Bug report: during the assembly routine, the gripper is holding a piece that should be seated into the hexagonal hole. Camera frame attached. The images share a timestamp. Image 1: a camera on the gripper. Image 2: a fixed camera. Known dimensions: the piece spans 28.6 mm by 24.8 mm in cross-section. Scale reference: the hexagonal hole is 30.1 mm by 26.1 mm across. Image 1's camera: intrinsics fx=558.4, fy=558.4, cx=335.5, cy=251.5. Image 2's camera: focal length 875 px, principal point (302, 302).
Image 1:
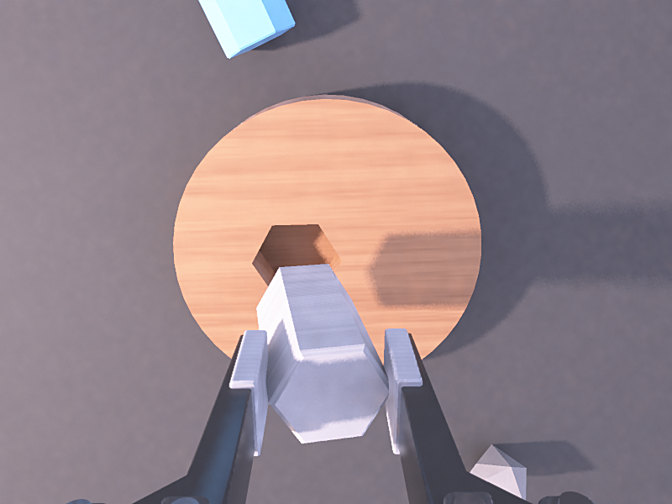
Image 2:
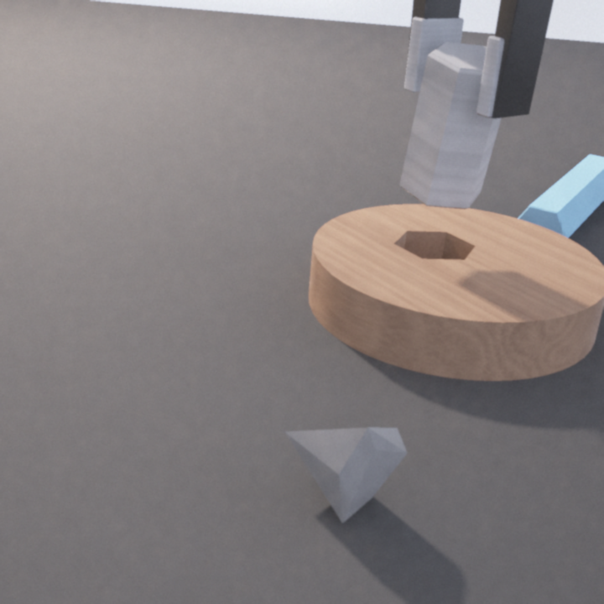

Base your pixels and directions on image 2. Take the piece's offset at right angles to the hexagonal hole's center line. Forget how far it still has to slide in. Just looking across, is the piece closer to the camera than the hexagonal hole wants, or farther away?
closer

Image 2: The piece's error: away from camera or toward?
Toward the camera.

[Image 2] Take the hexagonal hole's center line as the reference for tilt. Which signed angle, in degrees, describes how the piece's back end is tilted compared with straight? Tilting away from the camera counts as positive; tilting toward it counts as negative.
-8°

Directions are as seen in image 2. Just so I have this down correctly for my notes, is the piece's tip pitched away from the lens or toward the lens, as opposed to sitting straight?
Away

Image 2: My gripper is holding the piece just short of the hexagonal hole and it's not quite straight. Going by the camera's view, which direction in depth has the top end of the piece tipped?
Toward the camera

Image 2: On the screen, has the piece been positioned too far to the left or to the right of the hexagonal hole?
It has been positioned too far to the left.

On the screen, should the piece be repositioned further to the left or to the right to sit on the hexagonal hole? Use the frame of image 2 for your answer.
It should be repositioned further to the right.

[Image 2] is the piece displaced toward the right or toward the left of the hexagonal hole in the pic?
toward the left

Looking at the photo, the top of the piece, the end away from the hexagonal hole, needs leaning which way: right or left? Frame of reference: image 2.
left

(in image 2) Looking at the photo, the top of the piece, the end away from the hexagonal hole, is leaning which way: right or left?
right

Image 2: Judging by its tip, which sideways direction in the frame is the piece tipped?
Left
